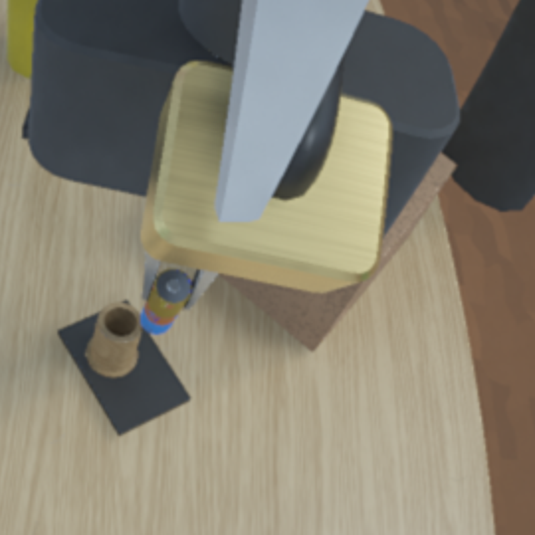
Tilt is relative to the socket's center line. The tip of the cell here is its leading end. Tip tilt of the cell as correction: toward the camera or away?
As correction, the tip should be tilted 16° toward the camera.

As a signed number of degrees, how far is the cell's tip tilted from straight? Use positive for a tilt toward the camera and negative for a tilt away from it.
-16°

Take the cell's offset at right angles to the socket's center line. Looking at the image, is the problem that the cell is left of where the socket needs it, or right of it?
It's right of it.
